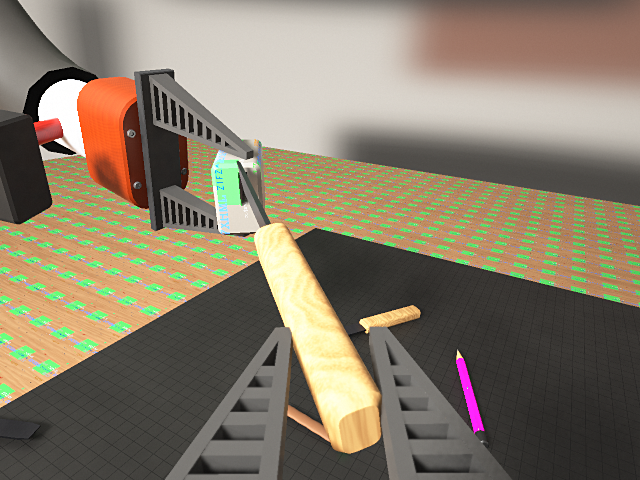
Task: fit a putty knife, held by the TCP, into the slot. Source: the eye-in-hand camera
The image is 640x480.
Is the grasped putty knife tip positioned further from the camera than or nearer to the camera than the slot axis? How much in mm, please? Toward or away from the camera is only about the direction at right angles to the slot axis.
9.9 mm nearer

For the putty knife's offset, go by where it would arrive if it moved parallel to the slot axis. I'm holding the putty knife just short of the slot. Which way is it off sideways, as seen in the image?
Left.

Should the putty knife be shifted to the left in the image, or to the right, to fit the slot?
It should be shifted to the right.

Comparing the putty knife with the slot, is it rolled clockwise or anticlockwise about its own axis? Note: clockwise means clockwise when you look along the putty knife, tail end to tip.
Anticlockwise

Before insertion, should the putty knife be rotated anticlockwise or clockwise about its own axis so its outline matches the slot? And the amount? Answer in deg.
9° clockwise

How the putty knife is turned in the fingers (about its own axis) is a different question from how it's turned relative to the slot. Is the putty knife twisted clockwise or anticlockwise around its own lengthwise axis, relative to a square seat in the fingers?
Anticlockwise

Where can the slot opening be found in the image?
(243, 189)

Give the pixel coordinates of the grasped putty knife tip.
(240, 172)

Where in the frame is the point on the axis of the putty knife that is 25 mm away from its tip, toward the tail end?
(248, 191)

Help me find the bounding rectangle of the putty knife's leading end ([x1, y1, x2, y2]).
[236, 160, 243, 184]

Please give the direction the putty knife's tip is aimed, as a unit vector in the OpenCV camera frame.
[-0.32, -0.48, 0.82]

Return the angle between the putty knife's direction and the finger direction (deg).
19

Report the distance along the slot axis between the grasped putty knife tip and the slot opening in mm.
3.7 mm

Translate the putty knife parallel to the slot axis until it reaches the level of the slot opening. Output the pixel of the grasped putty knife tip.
(240, 170)
